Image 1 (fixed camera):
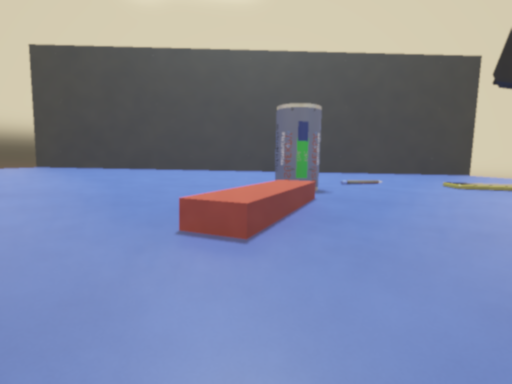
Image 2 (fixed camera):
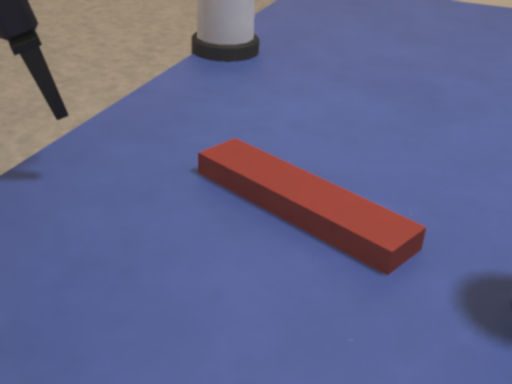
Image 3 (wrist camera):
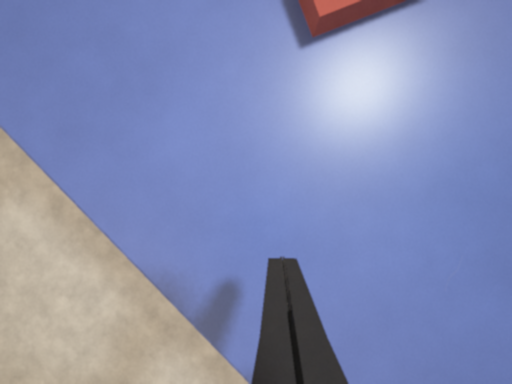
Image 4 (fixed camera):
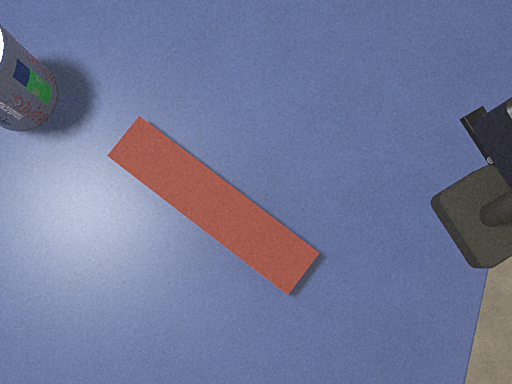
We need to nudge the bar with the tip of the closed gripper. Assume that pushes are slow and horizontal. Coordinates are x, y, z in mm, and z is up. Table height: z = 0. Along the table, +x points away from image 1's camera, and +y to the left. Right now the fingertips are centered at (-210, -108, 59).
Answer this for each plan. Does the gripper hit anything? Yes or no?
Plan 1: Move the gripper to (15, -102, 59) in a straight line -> No
